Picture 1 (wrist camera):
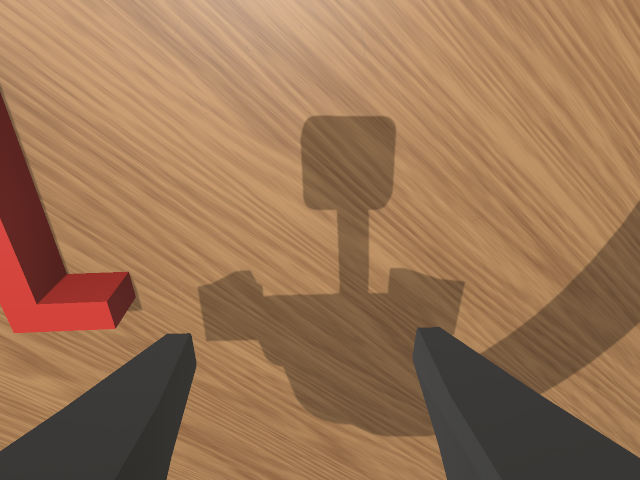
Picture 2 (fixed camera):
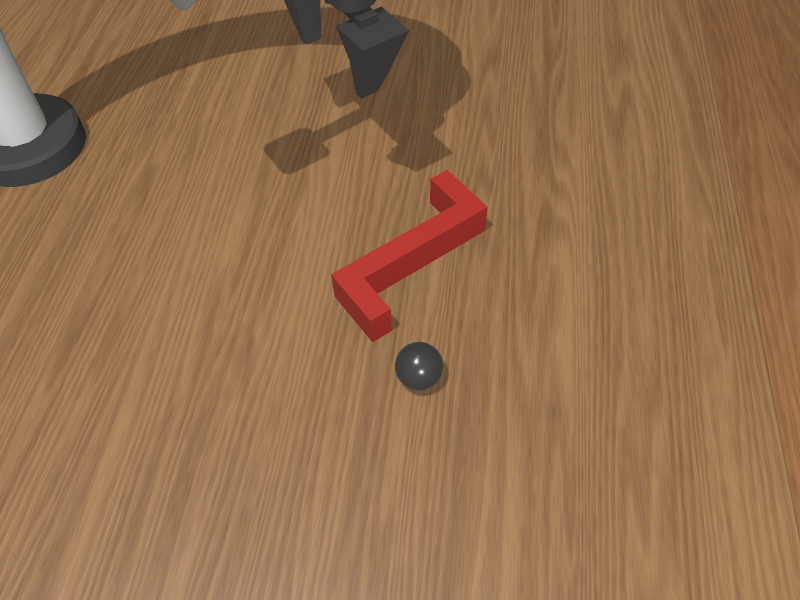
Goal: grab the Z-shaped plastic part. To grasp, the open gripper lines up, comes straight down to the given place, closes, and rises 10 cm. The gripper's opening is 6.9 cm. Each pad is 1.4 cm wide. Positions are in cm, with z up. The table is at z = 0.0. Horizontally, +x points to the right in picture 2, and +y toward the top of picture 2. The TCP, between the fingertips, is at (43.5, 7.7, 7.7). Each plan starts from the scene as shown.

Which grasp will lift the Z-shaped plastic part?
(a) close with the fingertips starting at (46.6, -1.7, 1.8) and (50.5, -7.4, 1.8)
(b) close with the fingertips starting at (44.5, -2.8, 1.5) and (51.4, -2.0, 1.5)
(a)
